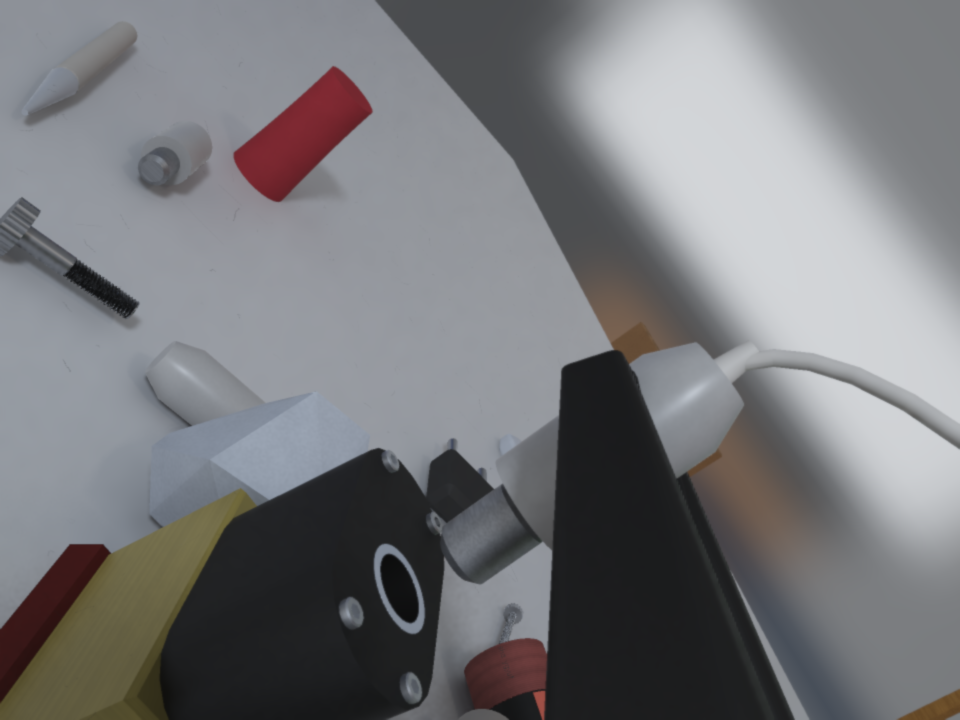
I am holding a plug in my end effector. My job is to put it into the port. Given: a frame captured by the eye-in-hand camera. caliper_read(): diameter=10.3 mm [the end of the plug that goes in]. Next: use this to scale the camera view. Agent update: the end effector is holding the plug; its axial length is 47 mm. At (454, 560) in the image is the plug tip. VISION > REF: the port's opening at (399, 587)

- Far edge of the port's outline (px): (413, 581)
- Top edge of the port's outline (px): (386, 554)
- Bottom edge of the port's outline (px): (413, 622)
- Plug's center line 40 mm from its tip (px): (676, 403)
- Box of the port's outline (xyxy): [380, 553, 418, 623]
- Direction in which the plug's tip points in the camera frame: [-0.80, 0.59, 0.13]
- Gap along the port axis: 10.5 mm
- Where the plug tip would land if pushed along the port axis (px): (395, 586)

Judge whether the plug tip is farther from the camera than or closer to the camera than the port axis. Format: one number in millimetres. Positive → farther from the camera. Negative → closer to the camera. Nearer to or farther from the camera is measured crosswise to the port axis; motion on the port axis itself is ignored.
-1.3

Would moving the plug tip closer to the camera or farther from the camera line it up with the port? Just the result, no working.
Farther

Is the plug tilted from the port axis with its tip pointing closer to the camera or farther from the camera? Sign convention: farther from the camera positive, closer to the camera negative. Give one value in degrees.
-3

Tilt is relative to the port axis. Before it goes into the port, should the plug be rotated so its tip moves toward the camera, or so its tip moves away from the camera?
It should be rotated so its tip moves away from the camera.
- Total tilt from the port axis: 11 degrees
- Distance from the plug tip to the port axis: 1.4 mm
